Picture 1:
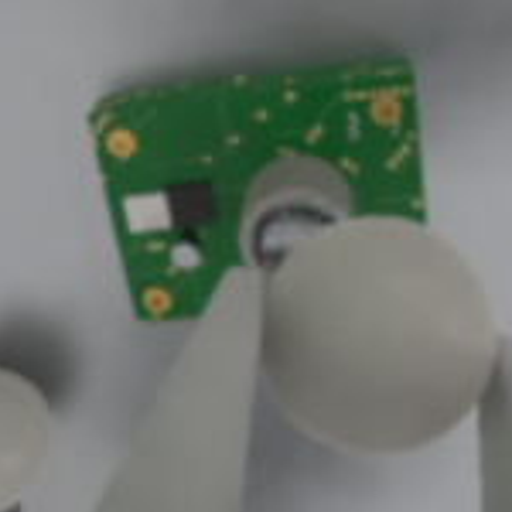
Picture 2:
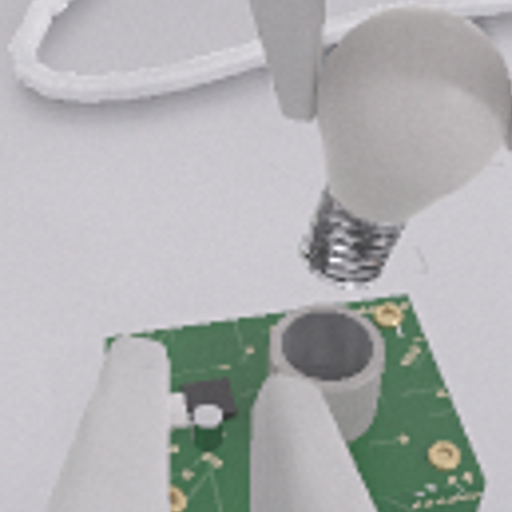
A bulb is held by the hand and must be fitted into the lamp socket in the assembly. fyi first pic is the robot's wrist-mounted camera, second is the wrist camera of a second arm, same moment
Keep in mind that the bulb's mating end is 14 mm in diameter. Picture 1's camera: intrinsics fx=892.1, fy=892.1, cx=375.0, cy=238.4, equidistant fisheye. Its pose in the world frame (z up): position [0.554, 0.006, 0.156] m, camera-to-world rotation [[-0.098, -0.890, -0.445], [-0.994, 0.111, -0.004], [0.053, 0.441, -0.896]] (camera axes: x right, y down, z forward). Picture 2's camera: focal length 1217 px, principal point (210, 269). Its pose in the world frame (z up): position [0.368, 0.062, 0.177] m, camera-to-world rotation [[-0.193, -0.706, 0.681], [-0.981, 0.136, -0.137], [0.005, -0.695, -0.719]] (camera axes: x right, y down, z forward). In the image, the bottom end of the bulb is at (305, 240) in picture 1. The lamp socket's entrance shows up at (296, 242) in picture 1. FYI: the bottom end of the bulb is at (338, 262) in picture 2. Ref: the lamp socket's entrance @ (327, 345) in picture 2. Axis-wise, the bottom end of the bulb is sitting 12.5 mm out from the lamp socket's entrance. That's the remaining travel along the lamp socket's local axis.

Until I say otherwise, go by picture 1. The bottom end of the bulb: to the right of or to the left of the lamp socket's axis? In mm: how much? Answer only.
1.4 mm right

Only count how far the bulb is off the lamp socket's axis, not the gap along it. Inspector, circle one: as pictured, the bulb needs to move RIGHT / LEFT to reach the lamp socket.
Left

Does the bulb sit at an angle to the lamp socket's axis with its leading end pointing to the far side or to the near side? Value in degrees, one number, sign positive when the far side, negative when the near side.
5

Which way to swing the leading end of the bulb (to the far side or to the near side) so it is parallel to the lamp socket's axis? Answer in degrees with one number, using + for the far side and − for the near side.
-5

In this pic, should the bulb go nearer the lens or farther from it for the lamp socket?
Farther

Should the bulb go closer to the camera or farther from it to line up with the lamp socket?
Farther

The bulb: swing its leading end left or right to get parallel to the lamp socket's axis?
Right

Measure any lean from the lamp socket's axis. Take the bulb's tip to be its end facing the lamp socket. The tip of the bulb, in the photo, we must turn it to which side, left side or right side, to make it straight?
right
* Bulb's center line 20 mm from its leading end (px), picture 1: (348, 297)
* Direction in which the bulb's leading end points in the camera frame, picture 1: [-0.34, -0.36, 0.87]
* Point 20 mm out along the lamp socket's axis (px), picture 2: (336, 258)
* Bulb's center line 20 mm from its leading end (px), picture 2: (385, 163)
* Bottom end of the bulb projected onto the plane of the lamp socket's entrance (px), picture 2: (332, 314)
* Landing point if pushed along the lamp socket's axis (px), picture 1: (307, 205)

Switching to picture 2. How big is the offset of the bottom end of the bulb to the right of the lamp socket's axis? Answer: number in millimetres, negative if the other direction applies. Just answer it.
0.3
